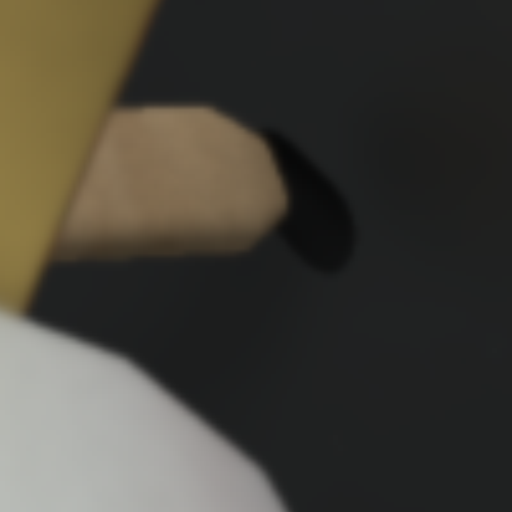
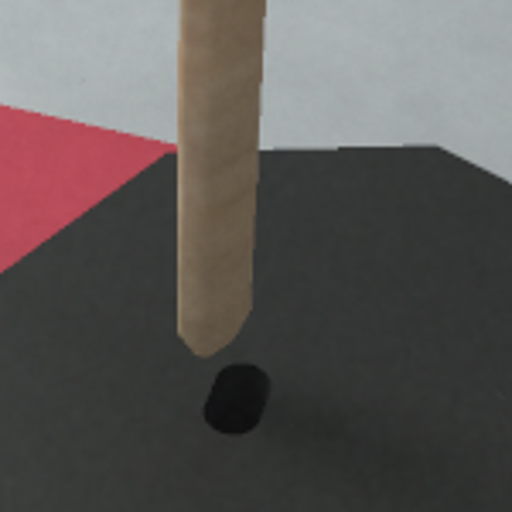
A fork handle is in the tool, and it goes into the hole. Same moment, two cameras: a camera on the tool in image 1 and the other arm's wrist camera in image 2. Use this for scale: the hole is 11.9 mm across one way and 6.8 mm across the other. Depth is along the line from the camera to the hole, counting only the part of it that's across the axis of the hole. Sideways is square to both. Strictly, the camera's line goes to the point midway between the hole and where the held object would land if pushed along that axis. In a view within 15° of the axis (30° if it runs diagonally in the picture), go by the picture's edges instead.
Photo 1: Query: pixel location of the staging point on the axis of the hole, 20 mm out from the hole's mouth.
(79, 219)

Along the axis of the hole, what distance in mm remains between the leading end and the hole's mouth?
7 mm

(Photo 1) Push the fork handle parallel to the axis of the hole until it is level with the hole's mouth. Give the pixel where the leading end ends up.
(332, 172)

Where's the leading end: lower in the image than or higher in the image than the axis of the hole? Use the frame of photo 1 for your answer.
higher

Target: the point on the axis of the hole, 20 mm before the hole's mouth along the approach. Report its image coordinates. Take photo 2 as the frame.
(252, 279)

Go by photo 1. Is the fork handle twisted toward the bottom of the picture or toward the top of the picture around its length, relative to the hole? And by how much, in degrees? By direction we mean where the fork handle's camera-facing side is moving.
down, 30°

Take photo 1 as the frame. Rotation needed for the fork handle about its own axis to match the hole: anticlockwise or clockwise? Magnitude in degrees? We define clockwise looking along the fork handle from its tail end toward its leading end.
anticlockwise, 30°

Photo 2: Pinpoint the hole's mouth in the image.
(237, 398)

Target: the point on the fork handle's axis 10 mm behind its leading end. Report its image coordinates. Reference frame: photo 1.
(156, 180)

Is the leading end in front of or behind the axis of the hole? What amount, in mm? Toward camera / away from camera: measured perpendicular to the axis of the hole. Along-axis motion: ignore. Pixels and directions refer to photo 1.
in front, 4 mm

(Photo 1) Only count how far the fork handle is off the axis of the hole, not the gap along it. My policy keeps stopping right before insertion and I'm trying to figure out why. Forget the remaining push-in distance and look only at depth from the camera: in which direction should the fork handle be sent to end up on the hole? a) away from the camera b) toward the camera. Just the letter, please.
a

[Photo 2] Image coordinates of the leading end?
(213, 341)

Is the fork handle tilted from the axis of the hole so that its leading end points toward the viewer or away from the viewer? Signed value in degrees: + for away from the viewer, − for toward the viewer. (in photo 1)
2

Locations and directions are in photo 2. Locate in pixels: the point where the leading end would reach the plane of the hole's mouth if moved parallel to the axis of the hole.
(209, 378)

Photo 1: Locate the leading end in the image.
(263, 177)

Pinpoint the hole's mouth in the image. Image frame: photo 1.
(295, 199)

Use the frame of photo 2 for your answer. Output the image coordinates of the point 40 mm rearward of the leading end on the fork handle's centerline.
(221, 62)
